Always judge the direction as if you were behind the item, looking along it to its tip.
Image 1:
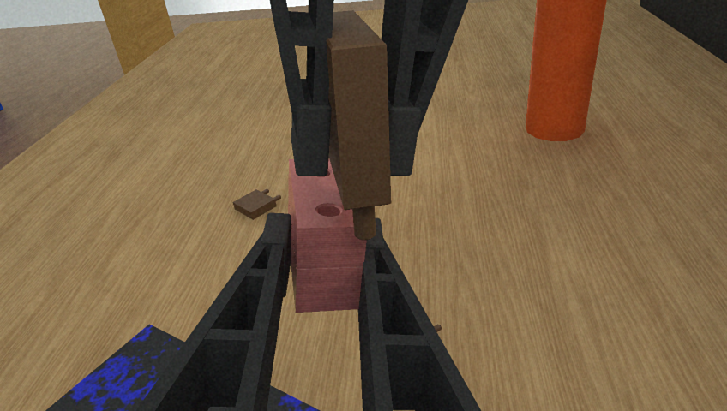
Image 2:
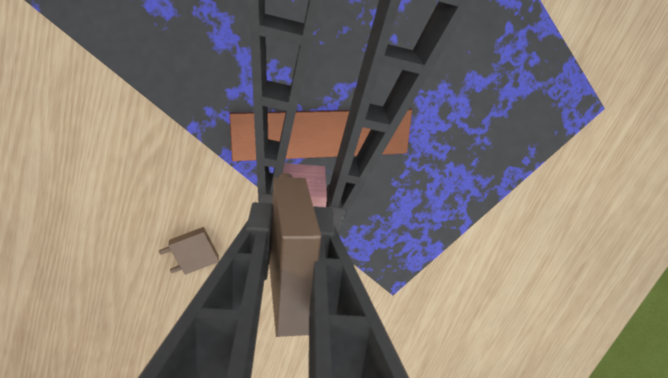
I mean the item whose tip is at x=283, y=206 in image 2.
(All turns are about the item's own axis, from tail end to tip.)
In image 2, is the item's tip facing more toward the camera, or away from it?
Away

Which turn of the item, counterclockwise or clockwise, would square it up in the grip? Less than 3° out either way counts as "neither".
neither
